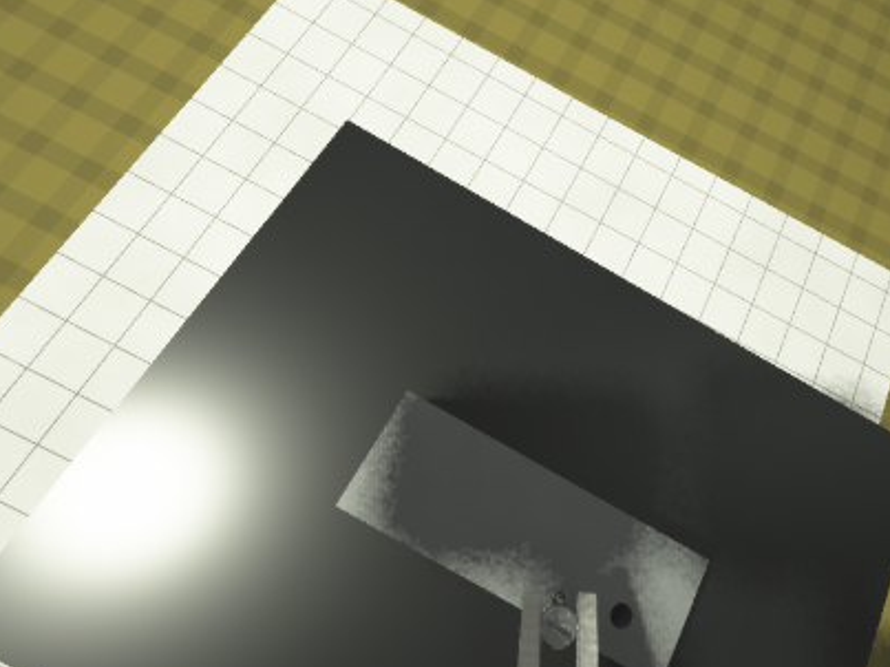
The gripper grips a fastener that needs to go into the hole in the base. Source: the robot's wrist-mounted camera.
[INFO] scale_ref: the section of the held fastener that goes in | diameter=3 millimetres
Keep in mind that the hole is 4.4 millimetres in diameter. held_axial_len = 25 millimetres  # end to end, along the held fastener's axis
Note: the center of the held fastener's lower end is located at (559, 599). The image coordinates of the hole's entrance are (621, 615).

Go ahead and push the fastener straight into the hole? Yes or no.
No. Swing the fastener's rear end 10° right, pivoting on its tip. Move the fastener 11.9 mm right and 3.3 mm down in the image. Then push it straight in.
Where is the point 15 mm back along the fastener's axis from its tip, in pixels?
(559, 614)
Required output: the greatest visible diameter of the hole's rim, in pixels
26
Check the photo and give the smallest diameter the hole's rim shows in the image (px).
22
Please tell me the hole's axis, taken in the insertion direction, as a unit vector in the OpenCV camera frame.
[-0.19, 0.29, 0.94]
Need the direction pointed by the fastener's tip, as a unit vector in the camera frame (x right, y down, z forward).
[-0.02, 0.31, 0.95]
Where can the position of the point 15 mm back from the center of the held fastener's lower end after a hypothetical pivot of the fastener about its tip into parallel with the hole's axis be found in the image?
(574, 616)
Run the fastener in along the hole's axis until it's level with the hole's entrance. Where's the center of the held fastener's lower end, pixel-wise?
(559, 598)
